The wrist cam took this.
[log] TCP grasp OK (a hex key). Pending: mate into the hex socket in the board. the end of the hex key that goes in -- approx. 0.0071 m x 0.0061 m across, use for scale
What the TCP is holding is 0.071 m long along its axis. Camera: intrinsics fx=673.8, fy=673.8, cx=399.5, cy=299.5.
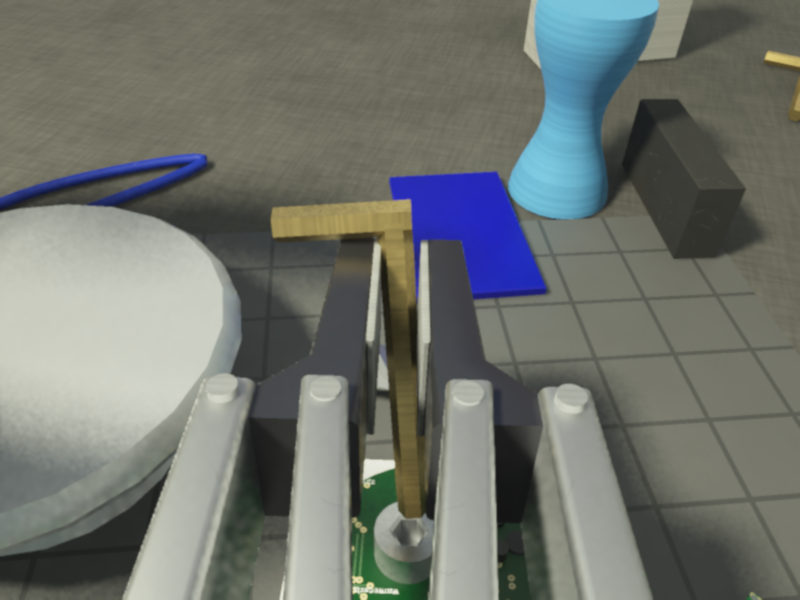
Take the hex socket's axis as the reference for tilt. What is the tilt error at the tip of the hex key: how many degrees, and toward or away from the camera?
20.4° toward the camera
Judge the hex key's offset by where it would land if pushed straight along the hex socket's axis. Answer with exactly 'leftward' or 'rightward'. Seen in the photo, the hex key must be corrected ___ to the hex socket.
leftward
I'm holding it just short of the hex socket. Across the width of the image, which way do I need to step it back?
To the left.
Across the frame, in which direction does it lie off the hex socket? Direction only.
right
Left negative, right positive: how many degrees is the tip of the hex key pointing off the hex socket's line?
6.2°
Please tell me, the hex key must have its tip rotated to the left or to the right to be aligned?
To the left.
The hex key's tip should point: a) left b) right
a
